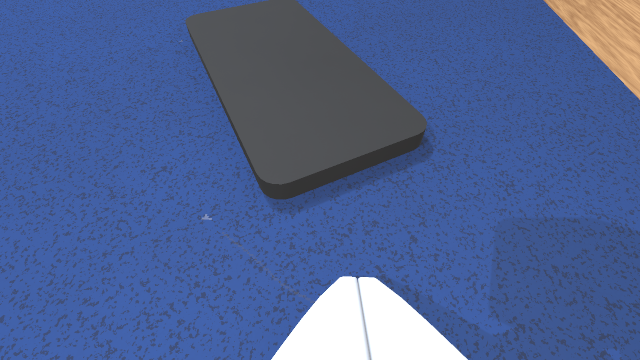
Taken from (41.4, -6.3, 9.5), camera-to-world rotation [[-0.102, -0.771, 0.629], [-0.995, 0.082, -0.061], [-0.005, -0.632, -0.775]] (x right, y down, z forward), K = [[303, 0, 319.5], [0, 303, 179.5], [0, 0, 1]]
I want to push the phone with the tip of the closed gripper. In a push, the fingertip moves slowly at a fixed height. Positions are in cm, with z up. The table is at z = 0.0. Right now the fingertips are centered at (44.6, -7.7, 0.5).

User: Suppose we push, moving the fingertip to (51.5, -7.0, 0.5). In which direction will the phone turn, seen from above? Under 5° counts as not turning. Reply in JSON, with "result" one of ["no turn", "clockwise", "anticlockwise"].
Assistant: {"result": "no turn"}

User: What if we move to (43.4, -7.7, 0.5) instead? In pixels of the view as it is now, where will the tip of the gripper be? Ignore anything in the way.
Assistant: (365, 329)

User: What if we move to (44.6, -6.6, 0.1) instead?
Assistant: (322, 291)

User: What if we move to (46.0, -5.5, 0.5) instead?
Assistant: (283, 247)

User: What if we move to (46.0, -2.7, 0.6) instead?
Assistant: (194, 254)
